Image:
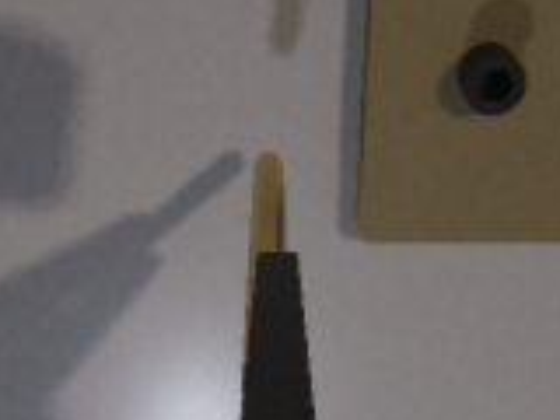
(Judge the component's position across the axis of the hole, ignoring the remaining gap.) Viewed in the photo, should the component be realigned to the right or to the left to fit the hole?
Right
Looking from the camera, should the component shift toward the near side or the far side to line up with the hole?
Near side
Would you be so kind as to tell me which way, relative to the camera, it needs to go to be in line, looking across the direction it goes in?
Toward the camera
